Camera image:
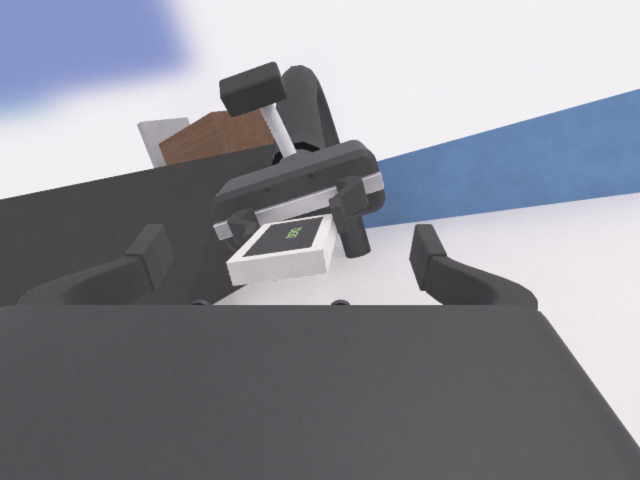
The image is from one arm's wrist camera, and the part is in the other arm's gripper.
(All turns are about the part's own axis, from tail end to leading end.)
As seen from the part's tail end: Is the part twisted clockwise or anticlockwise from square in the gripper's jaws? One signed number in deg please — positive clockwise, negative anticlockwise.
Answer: -7

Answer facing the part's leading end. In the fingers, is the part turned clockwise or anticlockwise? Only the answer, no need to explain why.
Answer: Clockwise

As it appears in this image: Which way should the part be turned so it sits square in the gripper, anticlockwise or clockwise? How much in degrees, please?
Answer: Anticlockwise, 7 deg

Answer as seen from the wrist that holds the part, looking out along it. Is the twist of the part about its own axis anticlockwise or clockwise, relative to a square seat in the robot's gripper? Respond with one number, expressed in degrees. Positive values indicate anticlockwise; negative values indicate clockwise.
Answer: 7

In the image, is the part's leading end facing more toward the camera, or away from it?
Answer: Toward
